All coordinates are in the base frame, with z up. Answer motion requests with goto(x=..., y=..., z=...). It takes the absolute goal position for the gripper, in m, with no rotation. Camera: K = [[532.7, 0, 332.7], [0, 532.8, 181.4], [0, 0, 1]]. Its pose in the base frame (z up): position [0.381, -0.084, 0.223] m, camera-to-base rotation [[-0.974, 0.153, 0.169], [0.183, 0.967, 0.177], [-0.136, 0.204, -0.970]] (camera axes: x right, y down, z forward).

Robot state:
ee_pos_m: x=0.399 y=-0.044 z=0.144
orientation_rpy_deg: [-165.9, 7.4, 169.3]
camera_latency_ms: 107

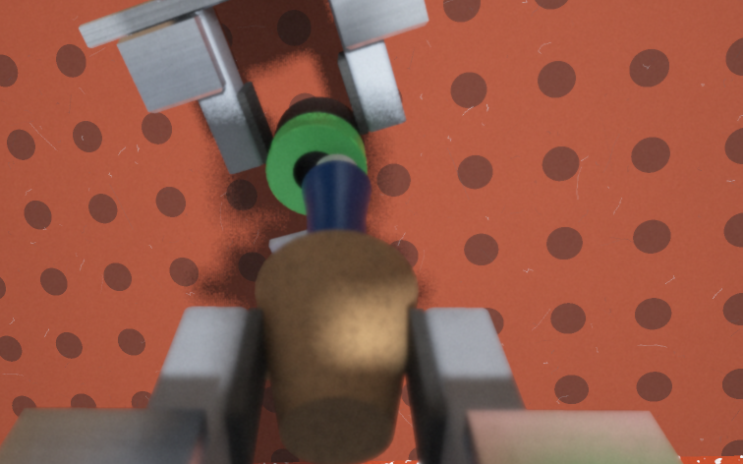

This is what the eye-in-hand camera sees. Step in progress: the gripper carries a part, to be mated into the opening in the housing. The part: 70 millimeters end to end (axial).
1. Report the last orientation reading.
[-165.9, 7.4, 169.3]
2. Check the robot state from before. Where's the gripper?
x=0.399 y=-0.044 z=0.144
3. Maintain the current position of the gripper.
goto(x=0.399, y=-0.044, z=0.144)
